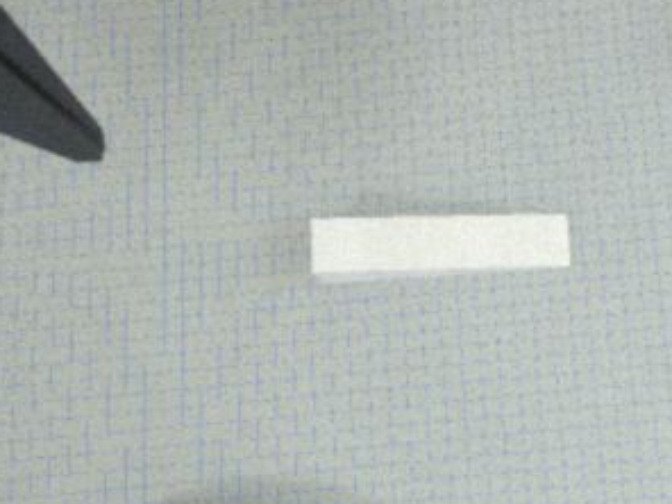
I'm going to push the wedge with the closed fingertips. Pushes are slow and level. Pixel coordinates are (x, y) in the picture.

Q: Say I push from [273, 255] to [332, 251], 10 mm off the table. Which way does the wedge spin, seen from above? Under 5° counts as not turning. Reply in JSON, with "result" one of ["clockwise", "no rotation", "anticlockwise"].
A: {"result": "no rotation"}
